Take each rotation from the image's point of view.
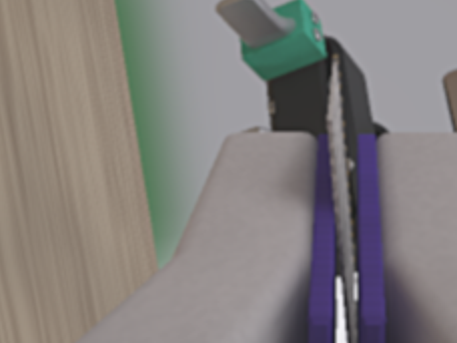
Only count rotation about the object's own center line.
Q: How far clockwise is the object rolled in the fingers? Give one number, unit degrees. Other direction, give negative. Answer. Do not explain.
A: -5
